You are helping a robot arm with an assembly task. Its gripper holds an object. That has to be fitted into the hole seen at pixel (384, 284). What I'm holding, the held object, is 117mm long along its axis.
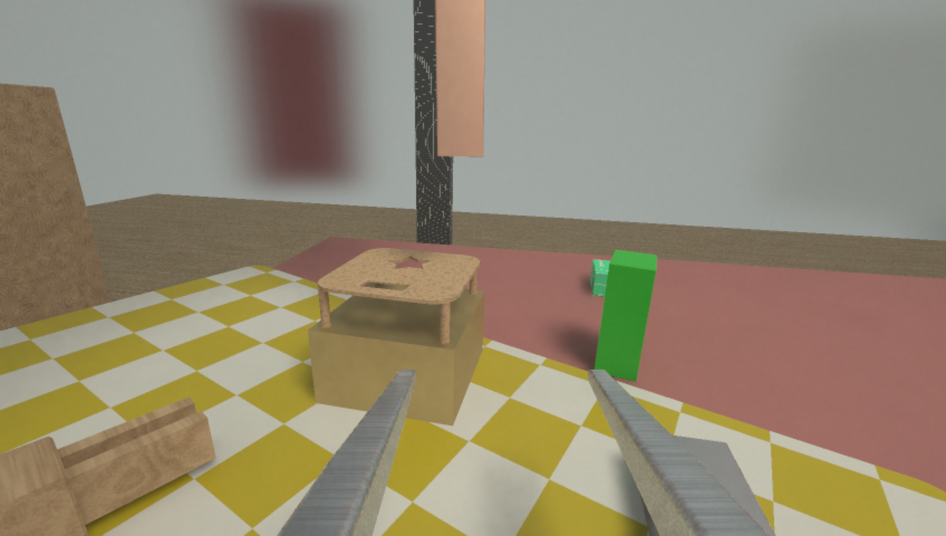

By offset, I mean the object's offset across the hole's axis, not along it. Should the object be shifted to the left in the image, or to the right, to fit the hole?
It should be shifted to the left.
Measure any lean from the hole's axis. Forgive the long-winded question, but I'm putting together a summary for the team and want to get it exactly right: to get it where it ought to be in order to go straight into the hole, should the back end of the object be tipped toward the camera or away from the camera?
Toward
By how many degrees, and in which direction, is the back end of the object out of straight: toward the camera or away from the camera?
5°, away from the camera
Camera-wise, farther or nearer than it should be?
Farther
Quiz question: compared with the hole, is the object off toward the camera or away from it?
Away from it
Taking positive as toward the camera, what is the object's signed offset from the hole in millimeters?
-14.9 mm
